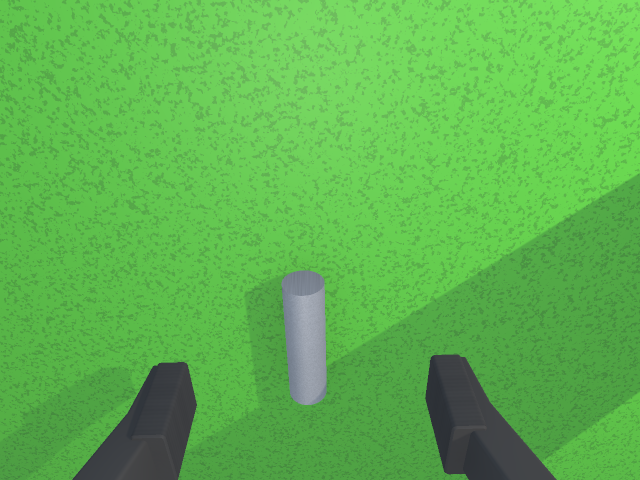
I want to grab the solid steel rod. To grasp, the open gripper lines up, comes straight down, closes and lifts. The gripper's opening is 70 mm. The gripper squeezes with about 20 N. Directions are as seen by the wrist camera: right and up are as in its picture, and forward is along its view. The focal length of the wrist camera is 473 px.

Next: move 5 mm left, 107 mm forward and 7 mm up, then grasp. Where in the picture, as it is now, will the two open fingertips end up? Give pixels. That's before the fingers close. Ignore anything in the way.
(237, 308) and (370, 305)

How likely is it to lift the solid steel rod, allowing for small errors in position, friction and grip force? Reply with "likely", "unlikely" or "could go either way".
likely
